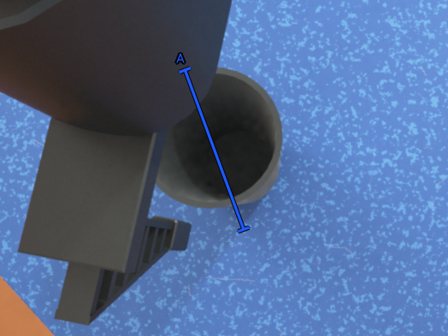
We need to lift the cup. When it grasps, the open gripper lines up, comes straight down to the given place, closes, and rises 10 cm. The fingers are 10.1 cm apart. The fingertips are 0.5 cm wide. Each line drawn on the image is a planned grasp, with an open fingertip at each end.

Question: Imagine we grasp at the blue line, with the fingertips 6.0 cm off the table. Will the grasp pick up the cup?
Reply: Yes
